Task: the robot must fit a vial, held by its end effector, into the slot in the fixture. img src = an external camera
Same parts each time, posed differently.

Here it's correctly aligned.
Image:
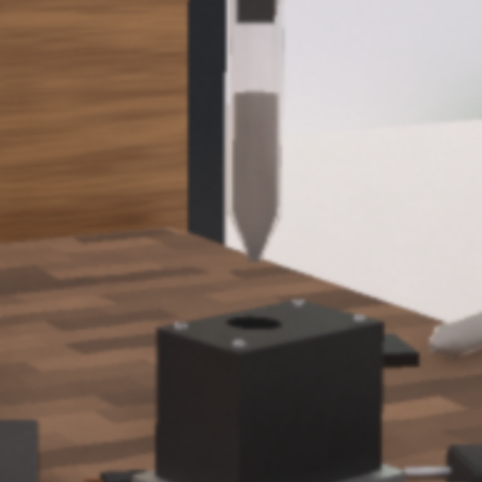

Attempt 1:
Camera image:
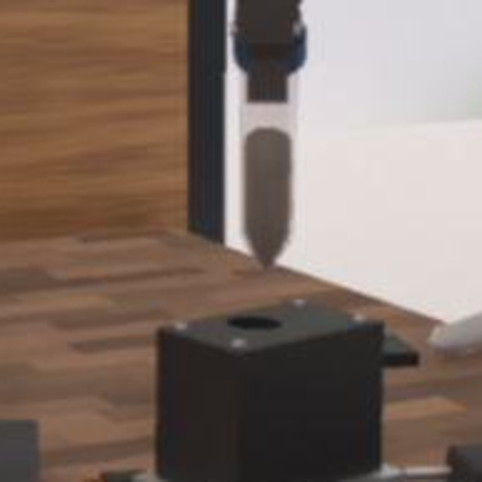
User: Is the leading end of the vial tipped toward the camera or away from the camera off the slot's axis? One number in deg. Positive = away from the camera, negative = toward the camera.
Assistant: +35
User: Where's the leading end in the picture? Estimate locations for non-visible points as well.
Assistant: [266, 264]
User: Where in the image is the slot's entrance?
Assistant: [253, 323]
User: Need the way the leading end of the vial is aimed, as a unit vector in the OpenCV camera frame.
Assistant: [0.15, 0.75, 0.64]

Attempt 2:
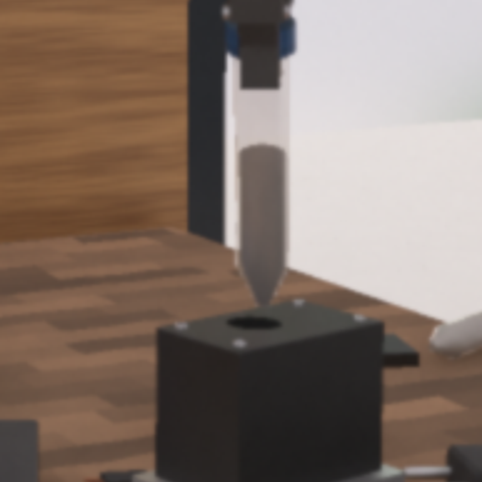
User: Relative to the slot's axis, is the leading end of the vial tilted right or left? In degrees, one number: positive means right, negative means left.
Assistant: +1
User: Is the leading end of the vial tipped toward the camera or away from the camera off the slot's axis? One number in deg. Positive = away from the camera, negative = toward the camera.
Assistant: +15
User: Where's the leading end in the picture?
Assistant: [263, 305]
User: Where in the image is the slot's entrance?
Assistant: [253, 323]
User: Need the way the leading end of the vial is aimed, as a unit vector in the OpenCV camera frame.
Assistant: [0.10, 0.93, 0.36]

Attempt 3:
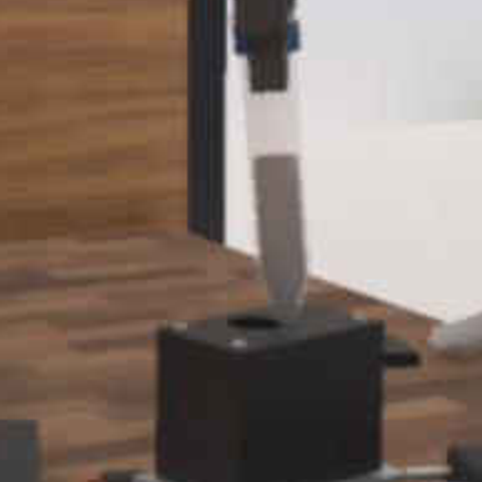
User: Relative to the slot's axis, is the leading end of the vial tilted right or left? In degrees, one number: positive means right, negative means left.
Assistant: +5
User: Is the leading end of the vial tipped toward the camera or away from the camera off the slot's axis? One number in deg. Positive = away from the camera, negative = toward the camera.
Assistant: +2
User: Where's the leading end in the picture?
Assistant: [287, 321]
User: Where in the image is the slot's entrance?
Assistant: [253, 323]
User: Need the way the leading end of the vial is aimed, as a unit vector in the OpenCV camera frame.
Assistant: [0.11, 0.98, 0.14]

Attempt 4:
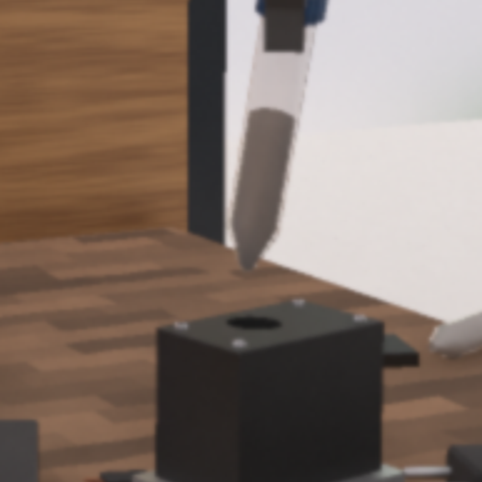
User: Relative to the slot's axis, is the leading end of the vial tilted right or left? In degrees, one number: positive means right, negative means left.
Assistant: -8
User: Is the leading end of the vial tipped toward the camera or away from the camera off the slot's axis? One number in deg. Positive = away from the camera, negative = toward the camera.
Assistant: +16
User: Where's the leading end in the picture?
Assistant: [246, 269]
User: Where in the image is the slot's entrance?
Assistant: [253, 323]
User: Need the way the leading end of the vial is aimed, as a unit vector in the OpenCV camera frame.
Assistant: [-0.05, 0.91, 0.40]

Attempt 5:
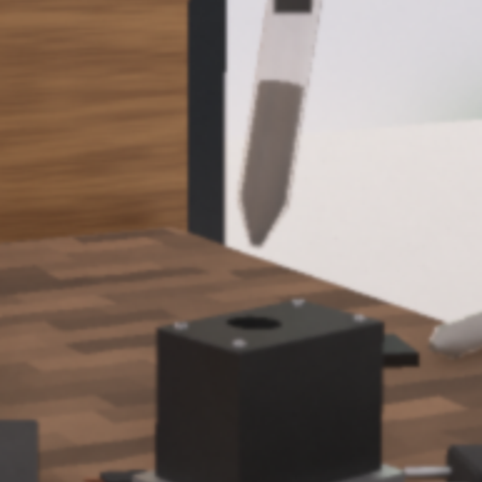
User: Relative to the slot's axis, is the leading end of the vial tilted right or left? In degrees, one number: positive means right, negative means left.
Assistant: -8
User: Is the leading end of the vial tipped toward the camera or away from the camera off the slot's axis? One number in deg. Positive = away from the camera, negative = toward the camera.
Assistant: +4
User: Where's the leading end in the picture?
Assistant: [255, 247]
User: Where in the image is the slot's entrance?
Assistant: [253, 323]
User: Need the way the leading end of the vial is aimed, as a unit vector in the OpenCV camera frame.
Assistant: [-0.10, 0.97, 0.22]

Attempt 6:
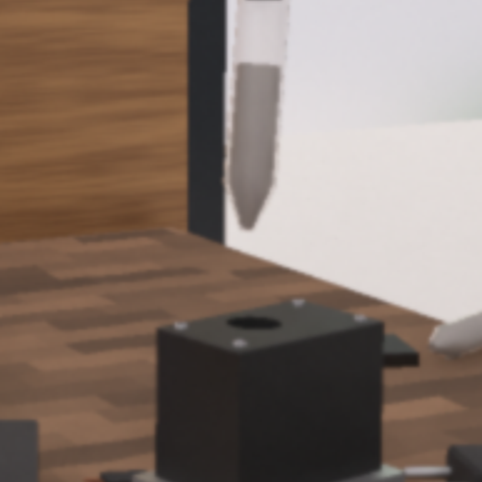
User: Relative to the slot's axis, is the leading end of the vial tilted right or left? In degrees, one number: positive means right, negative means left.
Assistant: -4
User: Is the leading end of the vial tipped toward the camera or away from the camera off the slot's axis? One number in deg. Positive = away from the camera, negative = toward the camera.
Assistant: -12
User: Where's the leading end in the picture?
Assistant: [246, 231]
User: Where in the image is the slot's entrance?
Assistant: [253, 323]
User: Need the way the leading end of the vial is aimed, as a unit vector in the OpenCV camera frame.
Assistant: [-0.09, 0.99, -0.07]

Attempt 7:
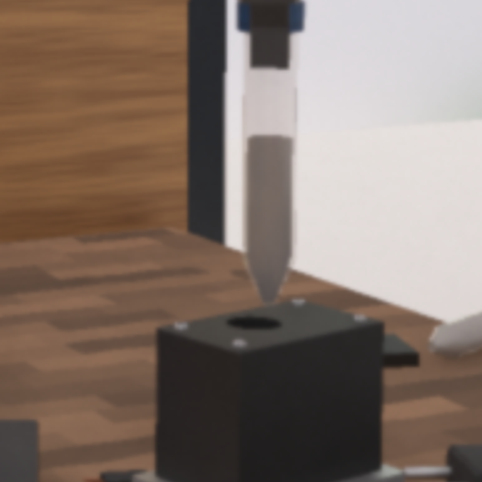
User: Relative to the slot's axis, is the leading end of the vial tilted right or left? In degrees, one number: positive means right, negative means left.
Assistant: 0
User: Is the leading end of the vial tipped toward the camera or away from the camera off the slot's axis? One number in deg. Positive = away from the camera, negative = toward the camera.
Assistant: +2
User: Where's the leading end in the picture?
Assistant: [268, 304]
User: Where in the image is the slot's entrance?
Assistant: [253, 323]
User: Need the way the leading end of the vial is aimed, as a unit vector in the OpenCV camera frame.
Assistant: [0.03, 0.99, 0.15]
